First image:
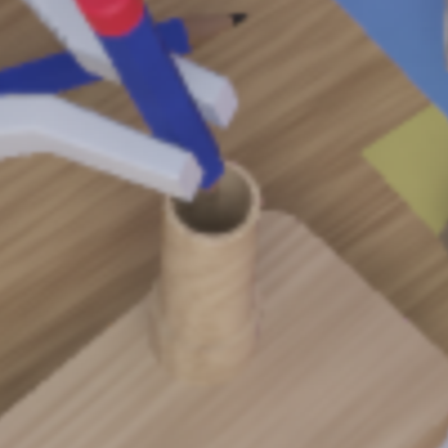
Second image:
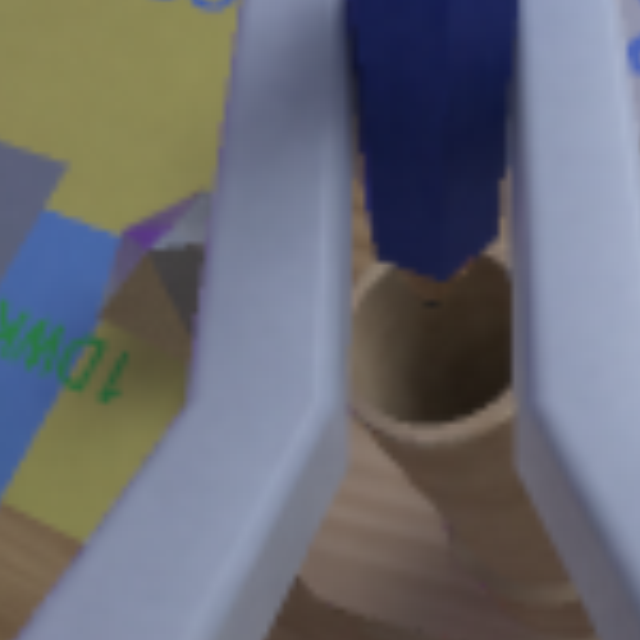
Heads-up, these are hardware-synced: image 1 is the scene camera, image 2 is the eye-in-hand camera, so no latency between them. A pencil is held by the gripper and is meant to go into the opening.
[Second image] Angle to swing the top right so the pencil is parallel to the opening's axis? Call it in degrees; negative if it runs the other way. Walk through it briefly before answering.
Bottom at (431, 302)
30 mm back along its center line: (430, 132)
If it were straight, that would be at (304, 111)
The difference has a component of 121.7 px right
At about 14.58 px/mm, that's 121.7 / 14.58 = 8.3 mm
Its top leans asin(8.3 / 30) = 16° that way, so its bottom points left
=> -16
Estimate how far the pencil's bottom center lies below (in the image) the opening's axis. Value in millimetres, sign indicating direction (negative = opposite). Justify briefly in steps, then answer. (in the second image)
Bottom at (431, 302), opening at (438, 334)
Gap along the axis ≈ 4.7 mm
Pushed straight in, it lands at (447, 326)
Its miss has a component of 7.2 px toward the top of the picture
Scale that way ≈ 10.66 px/mm
Offset = 7.2 / 10.66 = 0.7 mm
=> -0.7
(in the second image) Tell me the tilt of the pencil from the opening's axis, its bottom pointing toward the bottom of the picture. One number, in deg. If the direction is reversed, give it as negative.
-5
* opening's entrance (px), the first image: (212, 198)
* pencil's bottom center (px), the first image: (214, 191)
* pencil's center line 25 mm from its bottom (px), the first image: (192, 152)
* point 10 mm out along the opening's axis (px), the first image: (213, 173)
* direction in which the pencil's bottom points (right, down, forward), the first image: [0.19, 0.45, 0.87]
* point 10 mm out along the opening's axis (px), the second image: (403, 283)
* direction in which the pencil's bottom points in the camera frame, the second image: [0.03, 0.54, 0.84]
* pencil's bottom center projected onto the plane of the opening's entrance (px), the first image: (213, 203)
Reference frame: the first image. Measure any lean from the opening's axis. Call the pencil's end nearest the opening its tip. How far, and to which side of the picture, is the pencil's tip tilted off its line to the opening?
11° to the right
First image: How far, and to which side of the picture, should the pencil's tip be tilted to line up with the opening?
11° to the left
